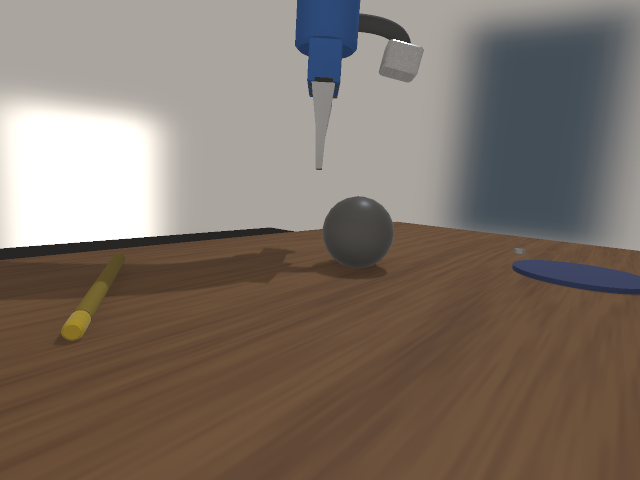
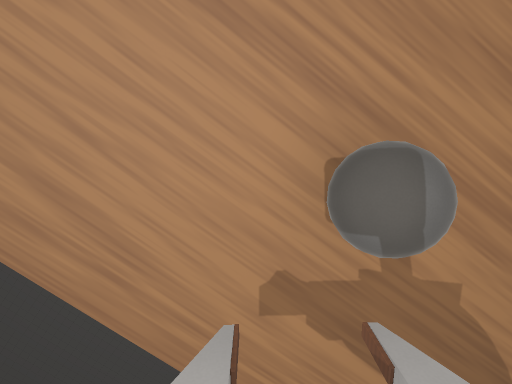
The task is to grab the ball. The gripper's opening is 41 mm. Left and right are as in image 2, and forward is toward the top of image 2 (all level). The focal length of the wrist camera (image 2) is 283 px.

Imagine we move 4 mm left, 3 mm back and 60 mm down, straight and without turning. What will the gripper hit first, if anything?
Nothing

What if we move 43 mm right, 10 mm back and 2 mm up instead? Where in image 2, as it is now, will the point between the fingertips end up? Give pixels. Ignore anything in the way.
(427, 357)

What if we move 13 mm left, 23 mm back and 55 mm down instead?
(257, 298)
